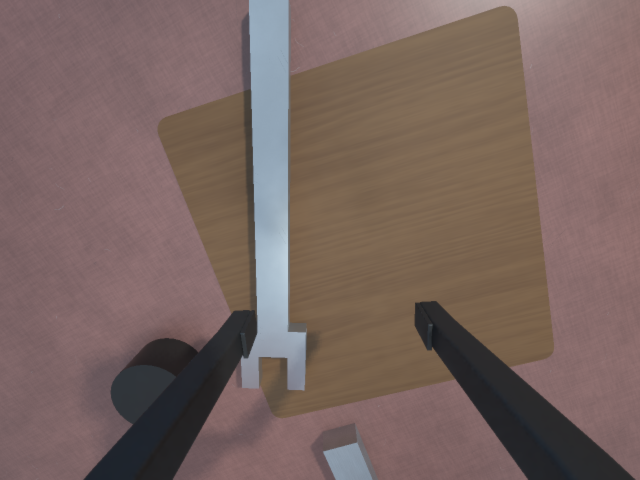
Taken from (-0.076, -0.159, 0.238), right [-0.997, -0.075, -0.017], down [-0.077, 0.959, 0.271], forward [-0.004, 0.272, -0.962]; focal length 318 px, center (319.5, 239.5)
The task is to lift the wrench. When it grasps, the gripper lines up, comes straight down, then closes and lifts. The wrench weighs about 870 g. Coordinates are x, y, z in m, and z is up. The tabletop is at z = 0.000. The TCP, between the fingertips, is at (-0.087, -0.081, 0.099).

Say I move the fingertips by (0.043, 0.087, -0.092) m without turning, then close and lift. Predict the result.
It swings in the fingers, since they grip too far from its center of mass.

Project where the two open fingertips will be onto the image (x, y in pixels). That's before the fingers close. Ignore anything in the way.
(226, 352) and (317, 348)

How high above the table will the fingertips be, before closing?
0.007 m

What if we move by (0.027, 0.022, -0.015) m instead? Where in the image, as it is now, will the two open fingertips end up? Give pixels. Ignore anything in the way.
(212, 338) and (351, 332)

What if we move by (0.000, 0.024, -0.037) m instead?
(268, 324) and (392, 318)

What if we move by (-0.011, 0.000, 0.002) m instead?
(277, 325) and (437, 317)

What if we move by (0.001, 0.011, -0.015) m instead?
(259, 325) and (401, 319)

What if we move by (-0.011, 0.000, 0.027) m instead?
(269, 356) and (459, 348)

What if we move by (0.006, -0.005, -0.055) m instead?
(264, 270) and (382, 264)

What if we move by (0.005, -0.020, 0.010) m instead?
(241, 292) and (415, 283)

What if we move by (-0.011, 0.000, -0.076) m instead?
(294, 267) and (401, 262)
